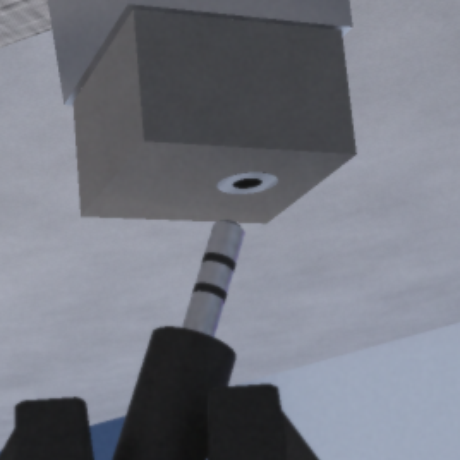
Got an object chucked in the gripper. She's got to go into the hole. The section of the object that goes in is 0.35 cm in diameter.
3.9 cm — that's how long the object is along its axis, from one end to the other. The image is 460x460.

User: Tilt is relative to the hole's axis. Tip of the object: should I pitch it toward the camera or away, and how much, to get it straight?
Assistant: Toward, 9°
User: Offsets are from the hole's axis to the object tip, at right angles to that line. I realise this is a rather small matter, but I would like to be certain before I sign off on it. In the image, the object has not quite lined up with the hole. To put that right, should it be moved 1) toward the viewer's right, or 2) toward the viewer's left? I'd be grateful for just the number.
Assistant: 1
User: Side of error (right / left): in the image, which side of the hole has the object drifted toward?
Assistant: Left
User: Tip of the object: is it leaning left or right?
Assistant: Right.
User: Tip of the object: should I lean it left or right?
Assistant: Left.
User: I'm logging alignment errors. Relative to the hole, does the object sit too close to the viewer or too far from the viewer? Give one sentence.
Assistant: It sits too close to the viewer.
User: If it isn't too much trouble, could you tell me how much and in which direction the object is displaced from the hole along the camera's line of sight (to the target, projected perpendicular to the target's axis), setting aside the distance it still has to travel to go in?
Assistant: 21 mm toward the camera
